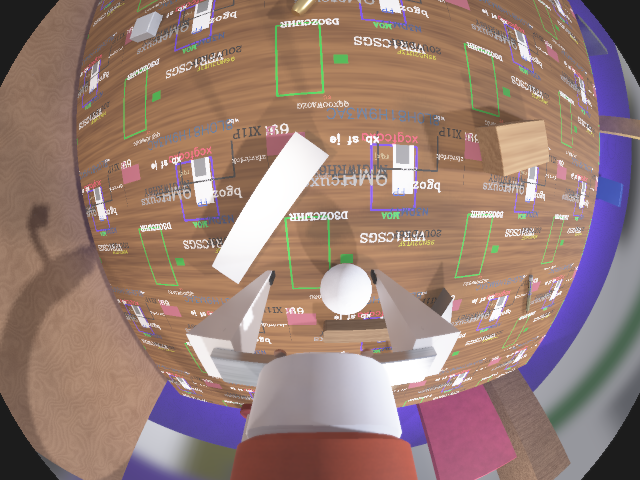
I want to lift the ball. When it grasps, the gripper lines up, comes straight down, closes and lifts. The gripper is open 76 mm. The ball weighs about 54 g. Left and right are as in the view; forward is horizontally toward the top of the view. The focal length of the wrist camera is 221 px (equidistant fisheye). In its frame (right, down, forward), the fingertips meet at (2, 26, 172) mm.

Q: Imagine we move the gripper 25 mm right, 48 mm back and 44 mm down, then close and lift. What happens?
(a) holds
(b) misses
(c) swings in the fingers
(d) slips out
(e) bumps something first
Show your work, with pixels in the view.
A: Open fingertips: (310, 290) and (380, 289)
Their height above the table: 30 mm
Way in: clear.
The fingers overlap it by 25 mm from their tips.
Width at the pads: 54 mm
Once gripped, the pads press on it about 10° from head-on.
Weight: about 54 g
Center of mass: (345, 289), 1 mm horizontally from the middle of where it's gripped
The pads can hold that.
Answer: a
